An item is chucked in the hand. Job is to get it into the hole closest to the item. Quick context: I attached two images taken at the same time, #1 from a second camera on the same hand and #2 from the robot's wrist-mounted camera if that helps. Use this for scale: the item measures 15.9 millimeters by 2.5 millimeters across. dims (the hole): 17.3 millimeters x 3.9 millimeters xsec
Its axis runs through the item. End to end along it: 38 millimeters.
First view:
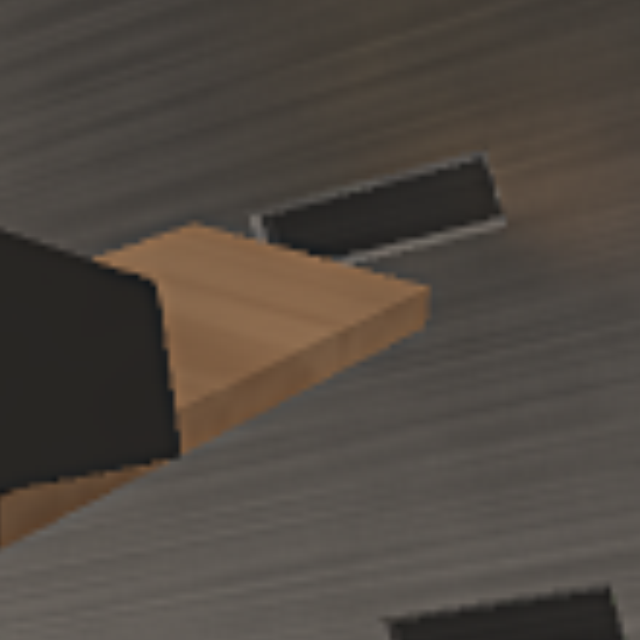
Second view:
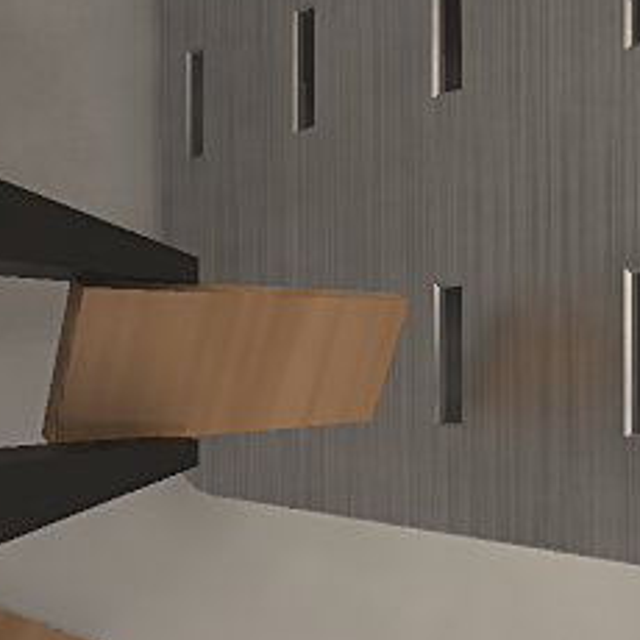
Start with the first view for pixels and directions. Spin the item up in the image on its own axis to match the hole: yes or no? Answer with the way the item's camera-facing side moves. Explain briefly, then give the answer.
Across its tip, its midline runs from (308, 293) to (312, 254)
Matched to the hole, that would run from (316, 293) to (303, 254)
So it's rolled about 26° down in the image
Answer: yes

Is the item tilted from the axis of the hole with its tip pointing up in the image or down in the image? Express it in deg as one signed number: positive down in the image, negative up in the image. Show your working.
Tip at (310, 273)
10 mm back along its center line: (215, 313)
If it were straight, that would be at (211, 308)
The difference has a component of 6.5 px down in the image
At about 18.4 px/mm, that's 6.5 / 18.4 = 0.4 mm
Its tail end leans asin(0.4 / 10) = 2° that way, so its tip points up in the image
Answer: -2

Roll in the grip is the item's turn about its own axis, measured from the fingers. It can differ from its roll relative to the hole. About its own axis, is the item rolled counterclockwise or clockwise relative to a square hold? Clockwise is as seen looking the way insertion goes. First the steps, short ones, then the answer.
Across its tip, its midline runs from (308, 293) to (312, 254)
Square in the fingers, that would run from (316, 293) to (303, 254)
So it's rolled about 26° clockwise
Answer: clockwise
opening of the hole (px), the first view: (374, 218)
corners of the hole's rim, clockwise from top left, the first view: (256, 218), (481, 158), (498, 219), (273, 275)
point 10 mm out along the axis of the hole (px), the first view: (287, 246)
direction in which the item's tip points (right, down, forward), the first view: [0.32, -0.28, 0.90]
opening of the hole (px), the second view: (447, 354)
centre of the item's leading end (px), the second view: (384, 357)
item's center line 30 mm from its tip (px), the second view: (144, 362)
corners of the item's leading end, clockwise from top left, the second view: (397, 292), (409, 301), (372, 420), (360, 411)
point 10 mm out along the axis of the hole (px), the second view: (390, 354)
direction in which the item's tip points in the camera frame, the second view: [0.65, -0.02, 0.76]
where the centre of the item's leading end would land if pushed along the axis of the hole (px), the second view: (436, 357)
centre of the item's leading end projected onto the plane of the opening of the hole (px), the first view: (387, 246)
